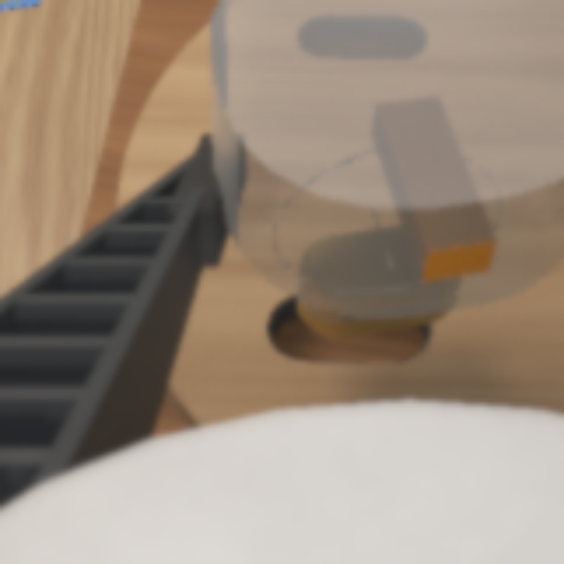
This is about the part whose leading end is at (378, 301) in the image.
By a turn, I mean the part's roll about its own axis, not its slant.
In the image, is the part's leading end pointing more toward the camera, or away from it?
away
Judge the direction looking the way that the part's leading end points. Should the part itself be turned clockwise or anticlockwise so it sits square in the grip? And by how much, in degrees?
16 deg clockwise
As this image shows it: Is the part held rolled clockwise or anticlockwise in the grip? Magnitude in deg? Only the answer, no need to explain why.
16 deg anticlockwise
